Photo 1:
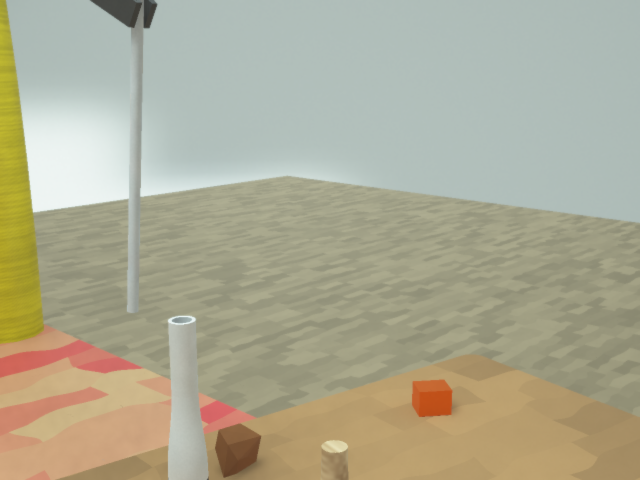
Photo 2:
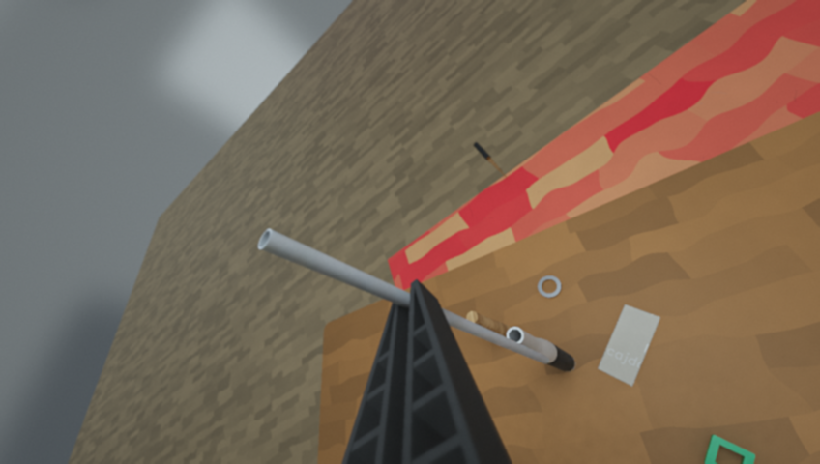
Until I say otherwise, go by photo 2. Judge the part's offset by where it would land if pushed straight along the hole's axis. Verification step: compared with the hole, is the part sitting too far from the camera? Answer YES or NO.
NO
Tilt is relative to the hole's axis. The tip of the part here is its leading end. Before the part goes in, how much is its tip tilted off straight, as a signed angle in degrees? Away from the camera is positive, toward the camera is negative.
-4°
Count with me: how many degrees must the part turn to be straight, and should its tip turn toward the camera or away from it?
4 degrees, away from the camera.
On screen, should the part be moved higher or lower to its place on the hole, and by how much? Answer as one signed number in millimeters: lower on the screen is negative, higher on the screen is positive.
+4.8 mm
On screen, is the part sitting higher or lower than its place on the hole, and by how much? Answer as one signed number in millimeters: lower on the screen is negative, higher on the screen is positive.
-4.8 mm
